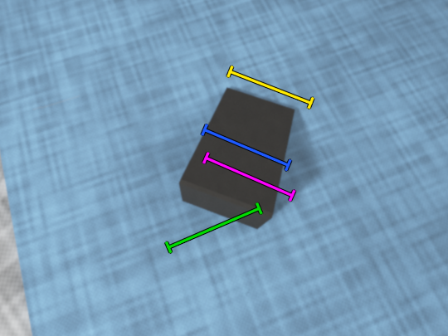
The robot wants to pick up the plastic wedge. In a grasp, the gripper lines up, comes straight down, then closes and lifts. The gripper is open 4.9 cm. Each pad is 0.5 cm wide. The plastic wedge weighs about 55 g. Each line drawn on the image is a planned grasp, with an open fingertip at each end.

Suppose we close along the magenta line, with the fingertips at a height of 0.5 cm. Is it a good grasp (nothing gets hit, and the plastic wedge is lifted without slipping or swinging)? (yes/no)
no
